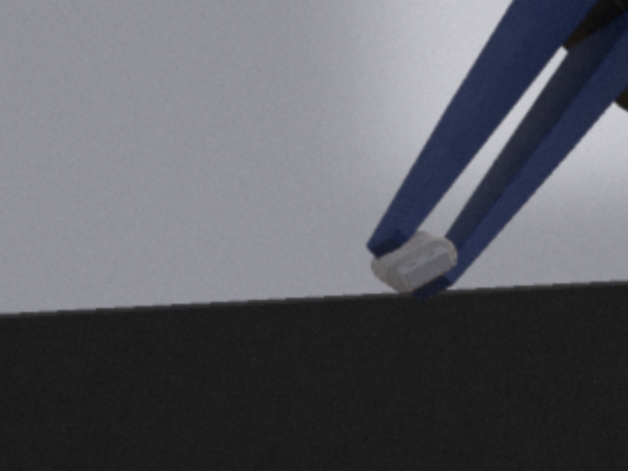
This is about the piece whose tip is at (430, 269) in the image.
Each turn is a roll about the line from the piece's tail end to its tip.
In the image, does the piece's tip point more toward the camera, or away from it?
toward
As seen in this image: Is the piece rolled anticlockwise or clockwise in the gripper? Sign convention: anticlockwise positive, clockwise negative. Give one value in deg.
-16.4
